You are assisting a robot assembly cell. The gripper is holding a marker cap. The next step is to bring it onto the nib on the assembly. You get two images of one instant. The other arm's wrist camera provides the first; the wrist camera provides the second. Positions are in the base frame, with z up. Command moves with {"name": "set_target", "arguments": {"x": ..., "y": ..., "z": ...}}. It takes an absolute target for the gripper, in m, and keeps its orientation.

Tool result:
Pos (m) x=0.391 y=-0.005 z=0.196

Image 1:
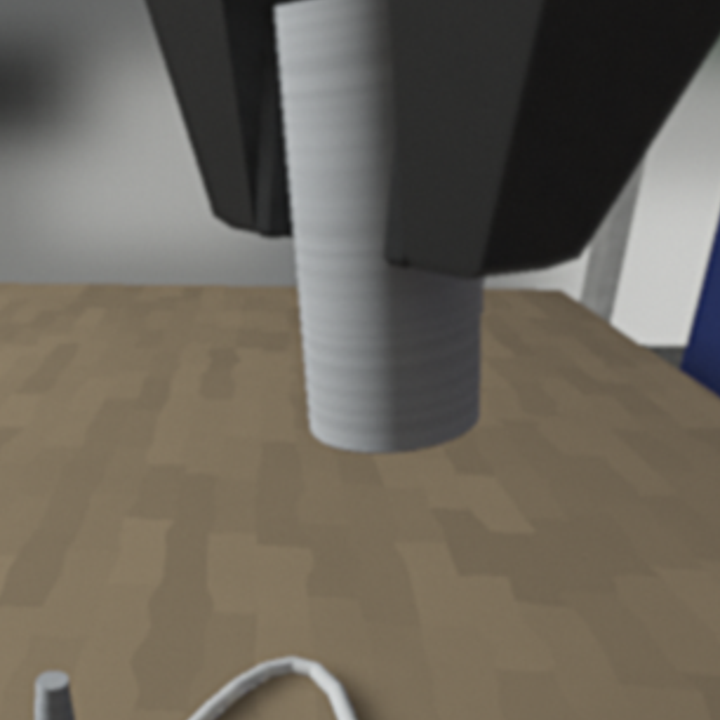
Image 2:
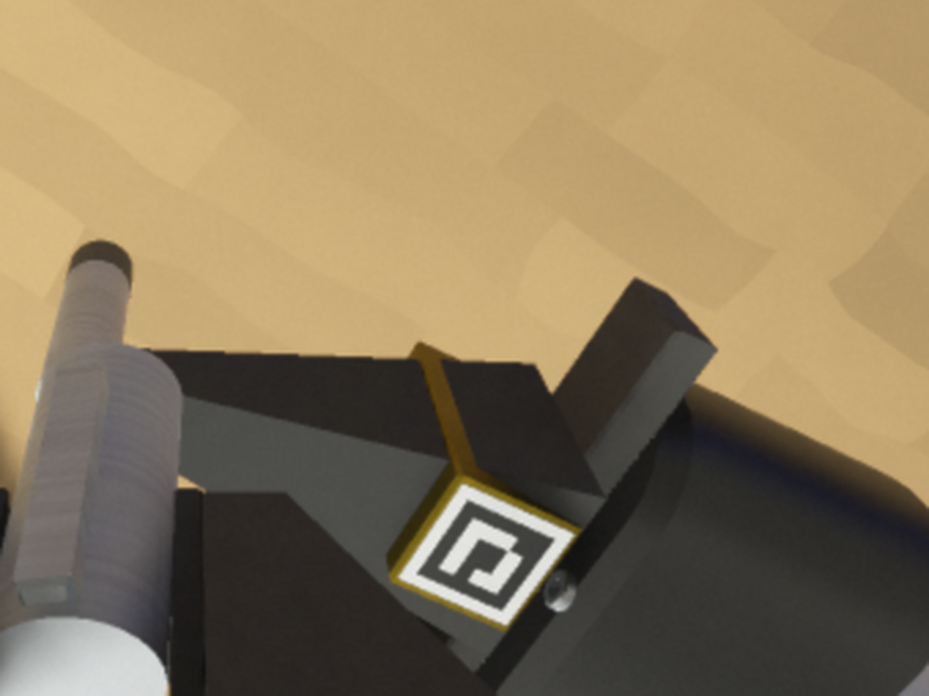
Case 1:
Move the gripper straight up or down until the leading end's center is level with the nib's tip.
{"name": "set_target", "arguments": {"x": 0.391, "y": -0.005, "z": 0.173}}
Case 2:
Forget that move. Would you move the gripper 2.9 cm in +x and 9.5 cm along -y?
{"name": "set_target", "arguments": {"x": 0.420, "y": -0.100, "z": 0.196}}
